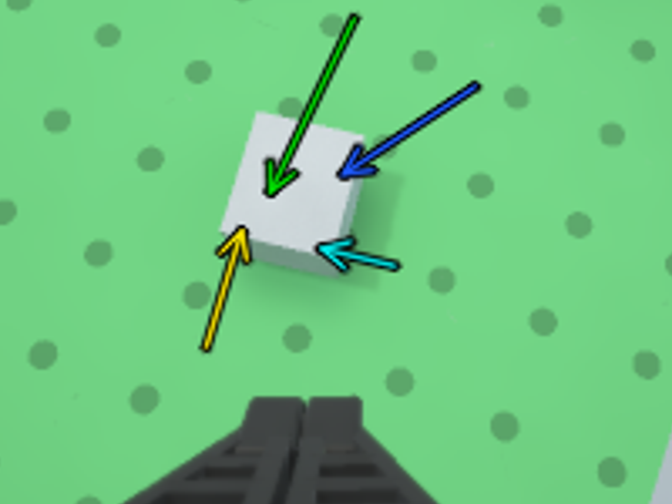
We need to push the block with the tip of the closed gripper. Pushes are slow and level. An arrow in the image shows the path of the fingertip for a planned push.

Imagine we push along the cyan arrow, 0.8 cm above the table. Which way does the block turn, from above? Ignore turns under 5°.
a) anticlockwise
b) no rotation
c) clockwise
c
